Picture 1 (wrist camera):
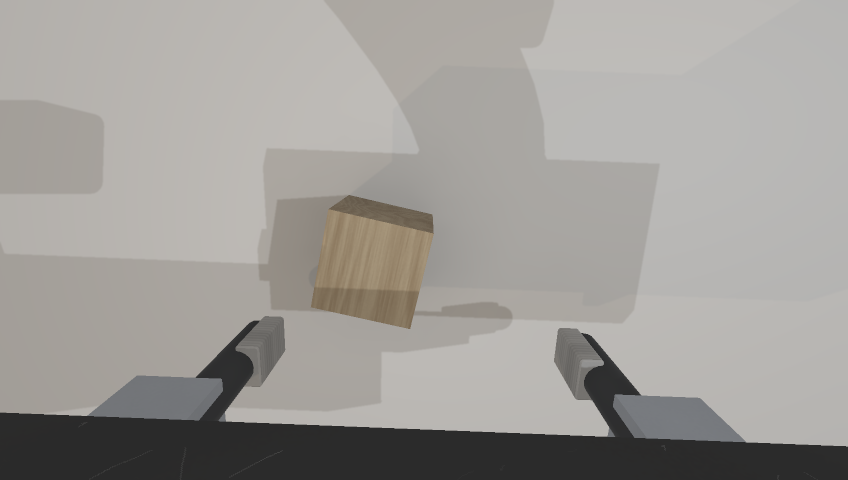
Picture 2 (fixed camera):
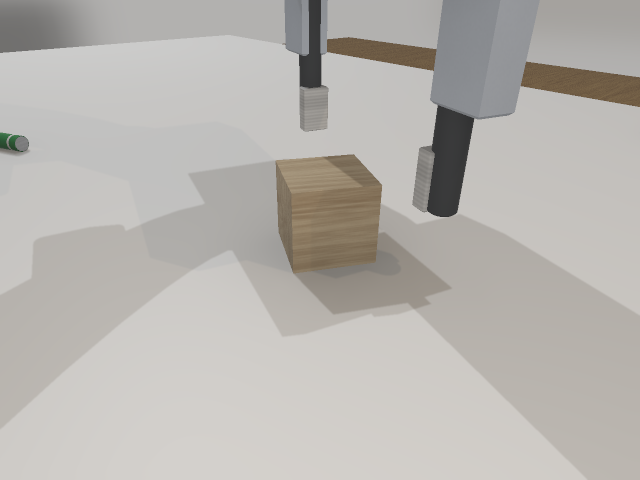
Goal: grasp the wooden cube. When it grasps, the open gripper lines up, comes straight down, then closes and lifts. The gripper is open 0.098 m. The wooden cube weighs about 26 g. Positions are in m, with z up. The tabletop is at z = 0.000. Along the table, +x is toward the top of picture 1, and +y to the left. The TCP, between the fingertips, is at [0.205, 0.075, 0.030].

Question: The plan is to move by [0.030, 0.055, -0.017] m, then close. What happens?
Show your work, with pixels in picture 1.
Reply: Open fingertips: [153, 241] and [406, 251]
Their height above the table: 0.013 m
Way in: a finger hits the wooden cube at [422, 250].
Answer: A finger hits the wooden cube on the way in.

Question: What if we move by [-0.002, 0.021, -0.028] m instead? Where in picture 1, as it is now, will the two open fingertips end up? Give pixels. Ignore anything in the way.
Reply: [259, 307] and [487, 316]

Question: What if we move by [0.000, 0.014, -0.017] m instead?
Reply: [265, 314] and [508, 324]

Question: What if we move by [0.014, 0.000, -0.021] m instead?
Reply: [299, 277] and [542, 287]
